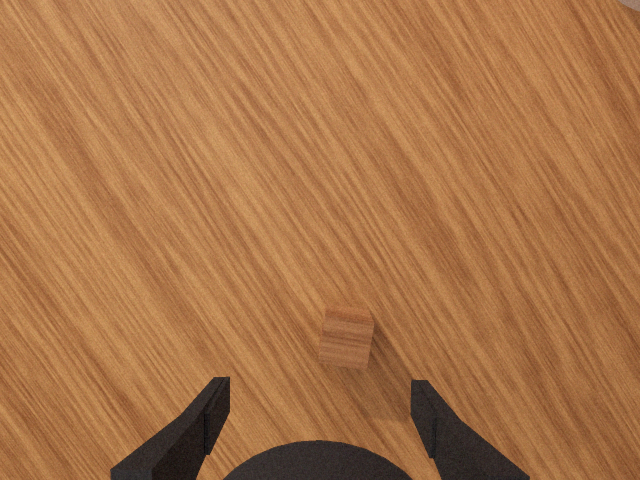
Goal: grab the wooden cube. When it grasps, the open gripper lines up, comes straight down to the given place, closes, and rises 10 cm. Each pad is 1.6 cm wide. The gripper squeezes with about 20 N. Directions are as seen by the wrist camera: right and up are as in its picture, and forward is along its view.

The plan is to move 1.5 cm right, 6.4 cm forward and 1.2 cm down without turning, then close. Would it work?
No.

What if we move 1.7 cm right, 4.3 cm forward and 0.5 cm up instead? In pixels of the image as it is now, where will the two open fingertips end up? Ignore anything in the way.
[278, 354] and [421, 356]

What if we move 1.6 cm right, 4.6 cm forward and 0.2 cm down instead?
[276, 364] and [418, 367]

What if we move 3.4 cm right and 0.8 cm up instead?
[306, 375] and [486, 378]

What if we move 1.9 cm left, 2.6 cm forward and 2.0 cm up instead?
[205, 335] and [361, 337]

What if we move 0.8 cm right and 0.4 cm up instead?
[247, 385] and [427, 388]

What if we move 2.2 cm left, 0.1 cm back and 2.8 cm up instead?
[181, 332] and [362, 335]

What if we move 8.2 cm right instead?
[413, 393] and [594, 396]

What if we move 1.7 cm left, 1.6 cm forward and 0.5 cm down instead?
[204, 389] and [368, 392]
